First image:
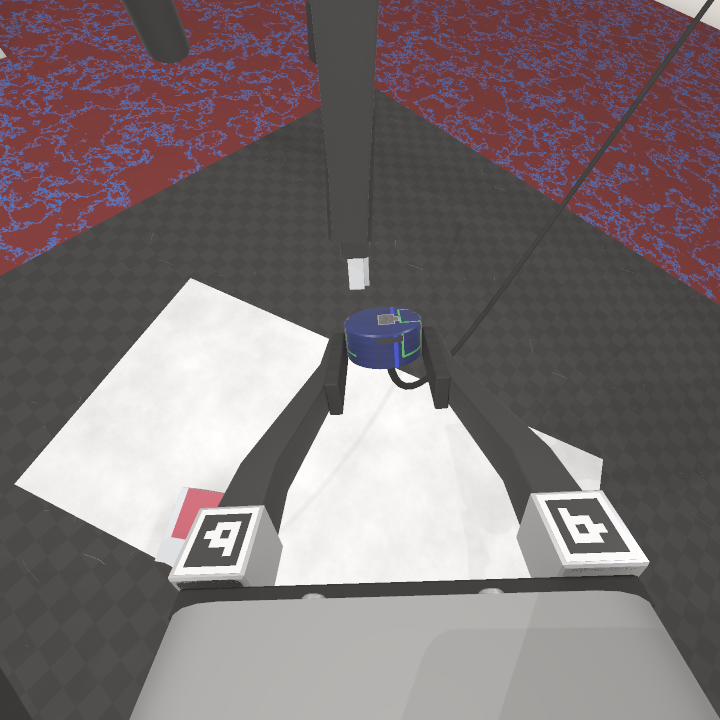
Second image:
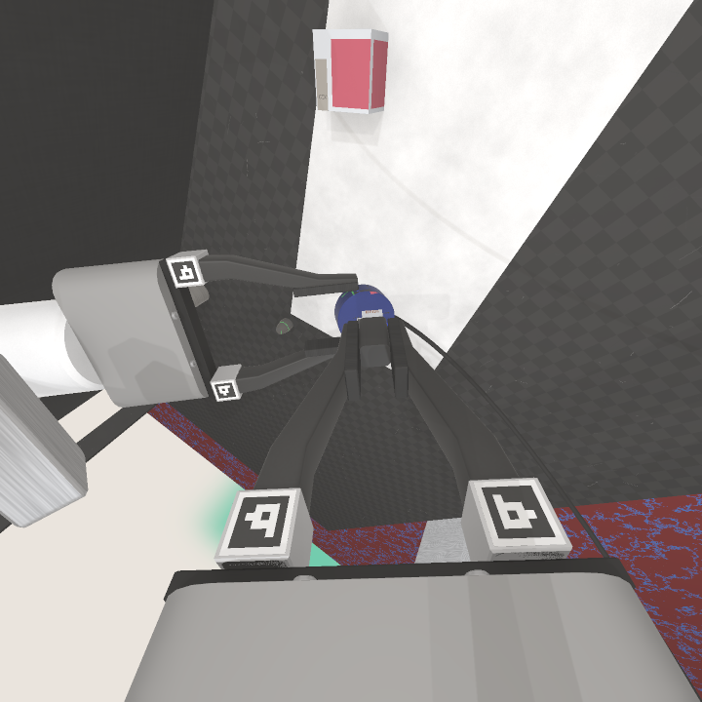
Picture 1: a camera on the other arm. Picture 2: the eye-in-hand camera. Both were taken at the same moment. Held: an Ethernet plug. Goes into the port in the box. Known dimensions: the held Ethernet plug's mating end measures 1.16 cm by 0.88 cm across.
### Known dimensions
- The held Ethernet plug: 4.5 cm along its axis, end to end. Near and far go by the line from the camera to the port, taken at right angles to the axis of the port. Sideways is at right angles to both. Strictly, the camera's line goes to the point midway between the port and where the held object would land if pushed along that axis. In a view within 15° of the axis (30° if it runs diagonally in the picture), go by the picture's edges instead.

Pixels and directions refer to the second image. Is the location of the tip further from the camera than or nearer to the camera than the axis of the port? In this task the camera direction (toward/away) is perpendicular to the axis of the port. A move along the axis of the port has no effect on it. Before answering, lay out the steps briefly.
The second image: tip at [372, 315], port at [367, 322]
The first image: tip at [357, 283], port at [386, 319]
Let g be the gap along the axis, d the offset away from the second image's camera, and s the offset to the right in the second image
s ≈ 5.1 mm
In the second image it looks -2.2 mm out along the axis: 0.43 g + 0.9 d - 0.03 s = -2.2
In the first image it looks 17.2 mm out along the axis: 0.93 g + 0.16 d + 0.33 s = 17.2
Solving: g = 18.6 mm, d = -11.2 mm
Answer: Nearer
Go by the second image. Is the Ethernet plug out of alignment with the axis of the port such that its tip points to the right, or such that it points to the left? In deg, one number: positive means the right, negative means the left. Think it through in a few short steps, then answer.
Tip at [372, 315]
30 mm back along its center line: [374, 340]
If it were straight, that would be at [386, 336]
The difference has a component of 12.3 px to the left
At about 2.0 px/mm, that's 12.3 / 2.0 = 6.2 mm
Its tail end leans asin(6.2 / 30) = 12° that way, so its tip points to the right
Answer: 12
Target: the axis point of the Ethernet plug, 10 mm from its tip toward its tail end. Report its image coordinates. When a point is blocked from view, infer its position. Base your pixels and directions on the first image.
[356, 263]
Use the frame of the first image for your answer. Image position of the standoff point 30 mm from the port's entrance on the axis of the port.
[382, 256]
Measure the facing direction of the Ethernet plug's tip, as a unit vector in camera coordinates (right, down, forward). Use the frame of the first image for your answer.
[0.04, 0.77, 0.64]
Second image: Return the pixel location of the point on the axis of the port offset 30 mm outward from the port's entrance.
[378, 342]
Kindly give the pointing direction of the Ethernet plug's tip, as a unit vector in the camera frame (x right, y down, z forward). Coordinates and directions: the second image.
[0.01, -0.51, 0.86]
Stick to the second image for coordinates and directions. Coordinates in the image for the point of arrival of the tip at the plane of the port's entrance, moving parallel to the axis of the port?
[365, 304]
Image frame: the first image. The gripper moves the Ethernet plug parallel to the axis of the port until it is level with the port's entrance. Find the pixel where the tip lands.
[361, 321]
